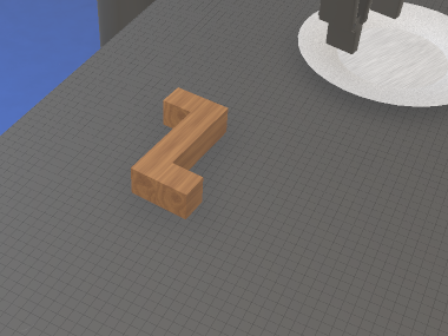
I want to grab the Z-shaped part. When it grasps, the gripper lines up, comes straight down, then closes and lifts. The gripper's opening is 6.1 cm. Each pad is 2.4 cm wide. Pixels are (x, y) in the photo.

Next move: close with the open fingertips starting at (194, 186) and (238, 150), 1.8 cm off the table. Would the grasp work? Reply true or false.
false
